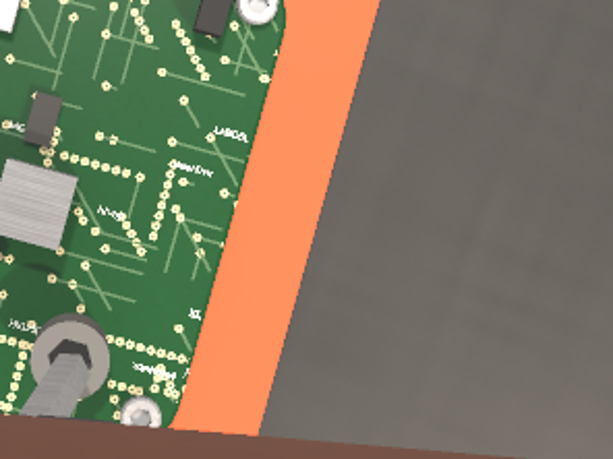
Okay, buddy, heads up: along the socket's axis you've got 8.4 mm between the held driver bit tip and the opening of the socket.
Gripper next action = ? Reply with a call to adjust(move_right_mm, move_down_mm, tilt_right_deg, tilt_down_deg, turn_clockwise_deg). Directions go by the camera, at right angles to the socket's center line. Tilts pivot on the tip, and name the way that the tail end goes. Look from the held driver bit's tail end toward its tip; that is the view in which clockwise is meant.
adjust(0.0, 0.1, 6, -1, 12)
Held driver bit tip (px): (69, 372)
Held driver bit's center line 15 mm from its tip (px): (53, 398)
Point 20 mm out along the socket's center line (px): (67, 391)
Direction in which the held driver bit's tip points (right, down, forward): [0.09, -0.02, 1.00]
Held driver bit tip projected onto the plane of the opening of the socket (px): (70, 360)
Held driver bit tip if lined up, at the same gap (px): (69, 373)
